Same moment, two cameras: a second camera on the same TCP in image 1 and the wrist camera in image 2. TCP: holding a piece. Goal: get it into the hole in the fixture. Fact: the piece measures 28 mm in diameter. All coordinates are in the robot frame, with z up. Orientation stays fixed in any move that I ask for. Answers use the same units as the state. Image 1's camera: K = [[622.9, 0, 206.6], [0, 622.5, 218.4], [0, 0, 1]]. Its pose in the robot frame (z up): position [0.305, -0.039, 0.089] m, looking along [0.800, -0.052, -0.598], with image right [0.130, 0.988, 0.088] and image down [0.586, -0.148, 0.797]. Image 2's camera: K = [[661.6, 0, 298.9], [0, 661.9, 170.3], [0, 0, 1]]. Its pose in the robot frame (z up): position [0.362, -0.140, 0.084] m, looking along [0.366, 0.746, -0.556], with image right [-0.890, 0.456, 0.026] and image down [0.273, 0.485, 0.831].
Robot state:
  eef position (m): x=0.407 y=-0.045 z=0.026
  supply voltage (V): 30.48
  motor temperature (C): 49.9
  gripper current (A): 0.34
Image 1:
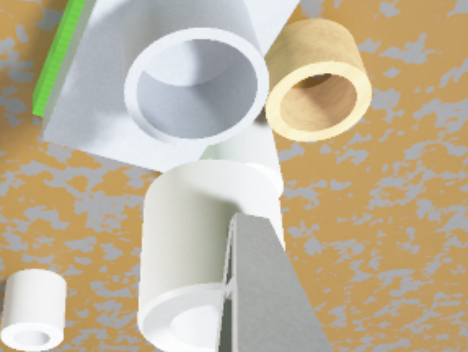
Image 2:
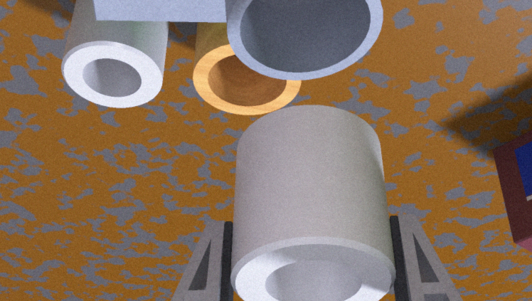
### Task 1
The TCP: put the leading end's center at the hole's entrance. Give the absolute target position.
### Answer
x=0.406 y=-0.045 z=-0.008
